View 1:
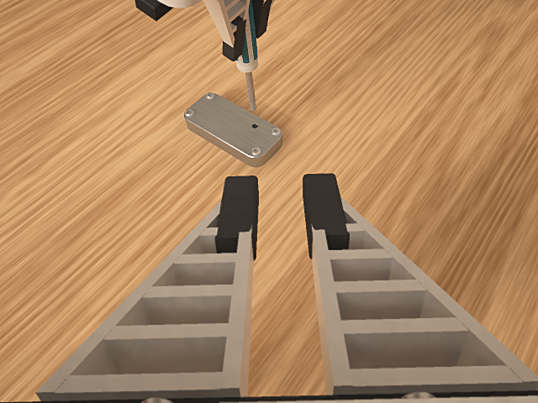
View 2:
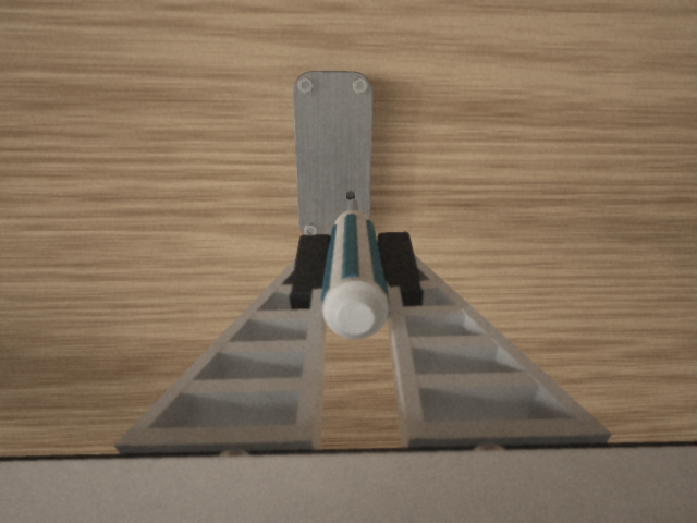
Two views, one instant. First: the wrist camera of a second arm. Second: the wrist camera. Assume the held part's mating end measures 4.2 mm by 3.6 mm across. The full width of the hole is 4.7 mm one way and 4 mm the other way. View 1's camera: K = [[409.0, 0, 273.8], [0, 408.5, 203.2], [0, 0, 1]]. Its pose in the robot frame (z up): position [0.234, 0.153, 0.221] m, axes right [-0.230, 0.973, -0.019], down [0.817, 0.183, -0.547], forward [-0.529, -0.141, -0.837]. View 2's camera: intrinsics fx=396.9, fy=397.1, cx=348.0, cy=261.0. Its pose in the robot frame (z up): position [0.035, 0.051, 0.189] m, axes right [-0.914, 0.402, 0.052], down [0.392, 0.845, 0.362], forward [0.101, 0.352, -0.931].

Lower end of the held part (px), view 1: (253, 109)
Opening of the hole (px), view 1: (254, 125)
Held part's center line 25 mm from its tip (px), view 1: (249, 81)
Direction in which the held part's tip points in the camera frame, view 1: [0.05, 0.51, 0.86]
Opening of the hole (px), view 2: (350, 195)
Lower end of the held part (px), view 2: (352, 203)
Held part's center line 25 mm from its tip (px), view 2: (353, 219)
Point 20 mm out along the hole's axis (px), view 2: (353, 205)
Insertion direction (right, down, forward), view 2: [-0.05, -0.36, 0.93]
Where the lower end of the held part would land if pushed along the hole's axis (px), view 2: (350, 195)
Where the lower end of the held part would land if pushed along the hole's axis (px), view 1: (254, 125)
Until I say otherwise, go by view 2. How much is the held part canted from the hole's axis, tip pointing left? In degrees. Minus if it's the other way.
-3
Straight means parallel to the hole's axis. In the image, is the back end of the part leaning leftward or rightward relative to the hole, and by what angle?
Leftward, 3°
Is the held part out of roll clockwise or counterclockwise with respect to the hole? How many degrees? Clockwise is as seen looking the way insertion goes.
Unclear from this view: somewhere between 11° clockwise and 17° counterclockwise. A closer look or another angle would help.
